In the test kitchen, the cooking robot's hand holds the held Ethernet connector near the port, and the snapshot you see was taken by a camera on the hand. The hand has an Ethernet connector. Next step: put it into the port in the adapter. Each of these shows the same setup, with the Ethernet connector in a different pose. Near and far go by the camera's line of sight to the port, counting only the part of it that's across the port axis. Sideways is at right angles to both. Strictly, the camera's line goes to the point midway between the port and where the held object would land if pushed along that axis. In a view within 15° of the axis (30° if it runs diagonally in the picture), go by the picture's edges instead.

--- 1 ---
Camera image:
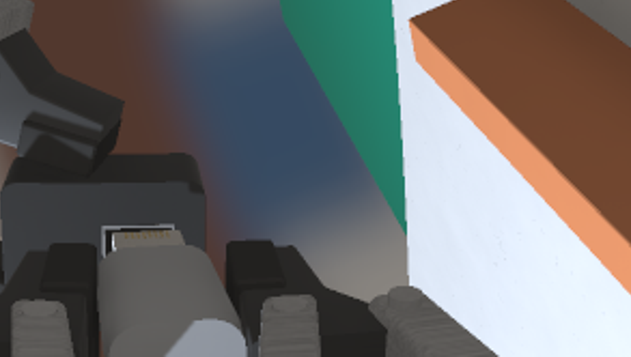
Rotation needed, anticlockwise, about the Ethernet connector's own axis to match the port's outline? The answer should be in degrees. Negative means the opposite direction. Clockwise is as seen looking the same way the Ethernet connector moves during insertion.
0

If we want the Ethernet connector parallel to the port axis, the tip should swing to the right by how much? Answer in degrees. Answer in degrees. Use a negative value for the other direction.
4

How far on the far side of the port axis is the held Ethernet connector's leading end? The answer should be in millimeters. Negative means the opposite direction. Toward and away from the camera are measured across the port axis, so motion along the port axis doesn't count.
-1.7

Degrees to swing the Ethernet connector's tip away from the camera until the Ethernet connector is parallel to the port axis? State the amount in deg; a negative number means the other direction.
-4
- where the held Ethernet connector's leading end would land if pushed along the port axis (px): (145, 236)

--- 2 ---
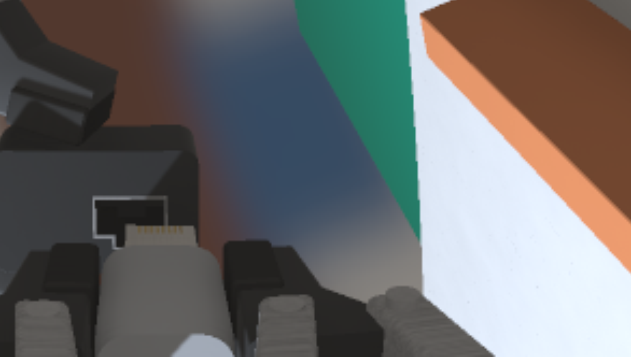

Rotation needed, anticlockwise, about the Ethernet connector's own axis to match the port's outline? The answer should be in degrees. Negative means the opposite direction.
2

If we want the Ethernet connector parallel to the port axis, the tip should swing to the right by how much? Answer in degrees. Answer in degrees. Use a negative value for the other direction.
0

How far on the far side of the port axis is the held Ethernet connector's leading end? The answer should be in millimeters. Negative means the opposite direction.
4.3

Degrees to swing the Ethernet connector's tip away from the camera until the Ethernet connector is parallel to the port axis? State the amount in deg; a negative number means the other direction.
0
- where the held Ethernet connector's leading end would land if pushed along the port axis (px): (159, 239)

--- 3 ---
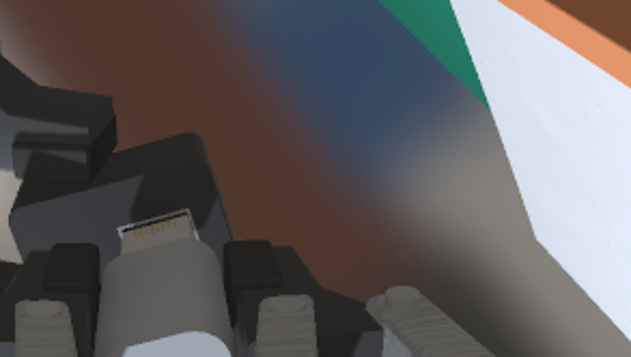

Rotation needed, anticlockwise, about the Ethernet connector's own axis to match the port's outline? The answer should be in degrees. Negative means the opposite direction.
0

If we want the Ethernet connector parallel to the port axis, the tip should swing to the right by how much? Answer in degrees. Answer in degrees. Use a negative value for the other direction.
0

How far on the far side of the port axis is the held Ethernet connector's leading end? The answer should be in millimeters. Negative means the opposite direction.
0.0

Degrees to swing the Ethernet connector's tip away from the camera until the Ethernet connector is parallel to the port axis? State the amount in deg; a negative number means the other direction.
0
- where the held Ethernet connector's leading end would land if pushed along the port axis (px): (160, 237)

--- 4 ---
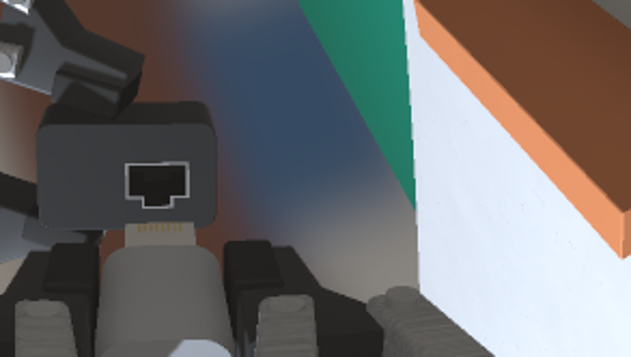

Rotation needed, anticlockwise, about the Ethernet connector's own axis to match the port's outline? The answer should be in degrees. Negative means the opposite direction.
0

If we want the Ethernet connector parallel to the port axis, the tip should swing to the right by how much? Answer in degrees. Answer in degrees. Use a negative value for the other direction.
0

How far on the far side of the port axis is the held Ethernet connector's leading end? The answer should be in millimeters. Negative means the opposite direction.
0.0

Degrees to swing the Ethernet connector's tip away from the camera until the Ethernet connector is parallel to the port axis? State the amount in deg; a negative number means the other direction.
0
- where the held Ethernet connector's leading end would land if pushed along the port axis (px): (157, 180)

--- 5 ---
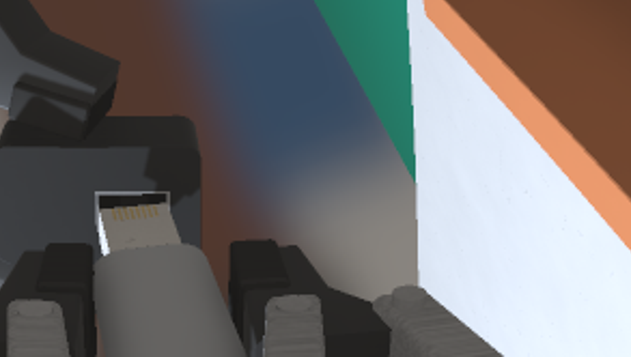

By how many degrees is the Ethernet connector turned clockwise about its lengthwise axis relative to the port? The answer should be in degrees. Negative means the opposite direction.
0

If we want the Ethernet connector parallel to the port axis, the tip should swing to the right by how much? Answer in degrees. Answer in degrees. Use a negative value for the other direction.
10

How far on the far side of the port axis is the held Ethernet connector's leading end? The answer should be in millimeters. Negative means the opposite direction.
0.0

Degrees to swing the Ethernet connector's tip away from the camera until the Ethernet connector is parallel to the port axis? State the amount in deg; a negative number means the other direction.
10
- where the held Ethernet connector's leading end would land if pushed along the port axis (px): (133, 211)

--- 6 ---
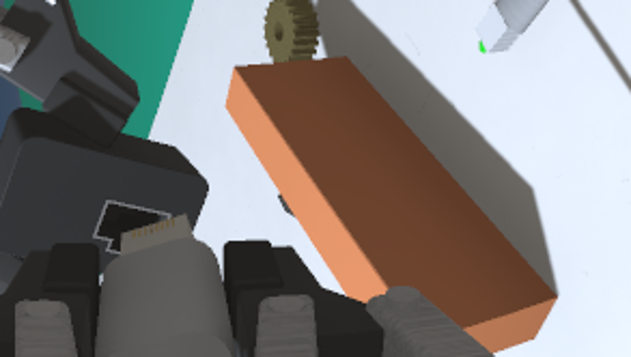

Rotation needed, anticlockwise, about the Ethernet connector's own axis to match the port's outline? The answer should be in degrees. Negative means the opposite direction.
-39

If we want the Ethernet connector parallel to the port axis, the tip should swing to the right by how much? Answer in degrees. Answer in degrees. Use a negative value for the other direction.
-12

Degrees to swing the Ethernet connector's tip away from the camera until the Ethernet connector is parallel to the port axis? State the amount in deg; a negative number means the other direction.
-10
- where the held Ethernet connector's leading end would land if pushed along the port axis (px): (145, 217)

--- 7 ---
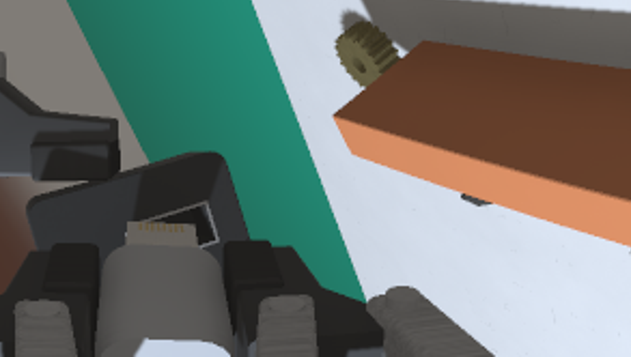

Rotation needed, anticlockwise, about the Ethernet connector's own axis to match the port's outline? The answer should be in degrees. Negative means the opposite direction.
19

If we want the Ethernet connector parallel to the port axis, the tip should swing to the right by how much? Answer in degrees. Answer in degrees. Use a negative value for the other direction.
-8

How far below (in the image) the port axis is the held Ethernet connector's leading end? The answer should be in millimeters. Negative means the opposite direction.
1.1

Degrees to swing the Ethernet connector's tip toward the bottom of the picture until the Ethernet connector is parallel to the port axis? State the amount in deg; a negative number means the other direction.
19
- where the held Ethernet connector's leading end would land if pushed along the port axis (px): (157, 238)

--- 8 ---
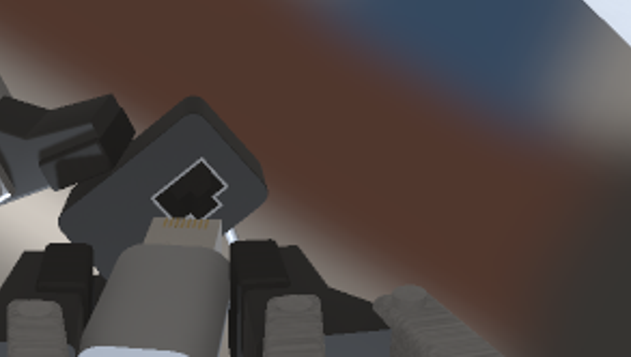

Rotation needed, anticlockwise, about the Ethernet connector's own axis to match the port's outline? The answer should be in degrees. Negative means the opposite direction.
40

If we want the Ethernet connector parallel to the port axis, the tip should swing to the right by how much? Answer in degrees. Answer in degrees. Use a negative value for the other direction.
-7

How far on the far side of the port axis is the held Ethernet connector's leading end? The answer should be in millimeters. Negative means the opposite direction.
2.0

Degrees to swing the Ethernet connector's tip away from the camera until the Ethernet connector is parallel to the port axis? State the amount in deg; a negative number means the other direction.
7
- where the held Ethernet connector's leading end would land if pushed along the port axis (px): (188, 202)
